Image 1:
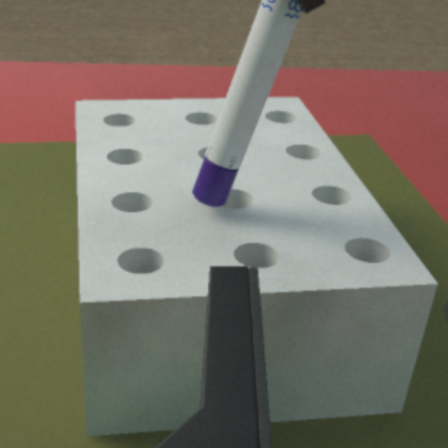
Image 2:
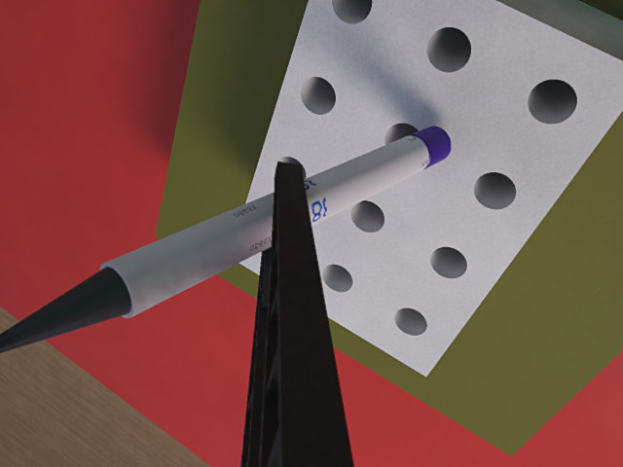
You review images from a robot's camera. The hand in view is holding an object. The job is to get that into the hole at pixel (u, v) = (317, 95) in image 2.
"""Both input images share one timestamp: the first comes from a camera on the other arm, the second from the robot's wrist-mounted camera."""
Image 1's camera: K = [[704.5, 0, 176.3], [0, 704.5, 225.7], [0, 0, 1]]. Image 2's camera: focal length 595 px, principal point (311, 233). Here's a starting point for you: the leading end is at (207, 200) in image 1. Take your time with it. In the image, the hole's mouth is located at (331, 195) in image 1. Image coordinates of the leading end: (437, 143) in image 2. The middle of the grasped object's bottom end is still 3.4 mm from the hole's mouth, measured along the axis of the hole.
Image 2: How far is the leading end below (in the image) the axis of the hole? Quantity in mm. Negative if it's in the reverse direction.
6.8
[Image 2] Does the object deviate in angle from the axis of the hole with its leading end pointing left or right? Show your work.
Leading end at (437, 143)
50 mm back along its center line: (318, 197)
If it were straight, that would be at (374, 227)
The difference has a component of 61.4 px left
At about 4.37 px/mm, that's 61.4 / 4.37 = 14.1 mm
Its rear end leans asin(14.1 / 50) = 16° that way, so its leading end points right
Answer: Right
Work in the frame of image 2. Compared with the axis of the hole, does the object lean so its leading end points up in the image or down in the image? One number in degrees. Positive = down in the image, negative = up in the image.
3
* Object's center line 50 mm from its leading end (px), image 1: (274, 24)
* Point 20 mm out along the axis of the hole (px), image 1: (342, 132)
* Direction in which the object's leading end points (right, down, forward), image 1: [-0.31, 0.85, 0.43]
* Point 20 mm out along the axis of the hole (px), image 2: (287, 117)
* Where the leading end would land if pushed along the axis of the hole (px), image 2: (440, 138)
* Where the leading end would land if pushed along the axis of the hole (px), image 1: (207, 210)
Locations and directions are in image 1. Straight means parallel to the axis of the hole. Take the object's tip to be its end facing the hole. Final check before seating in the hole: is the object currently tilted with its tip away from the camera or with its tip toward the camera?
It is tilted with its tip 7° toward the camera.
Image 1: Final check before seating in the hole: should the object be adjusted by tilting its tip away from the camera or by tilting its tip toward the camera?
It should be adjusted by tilting its tip 7° away from the camera.
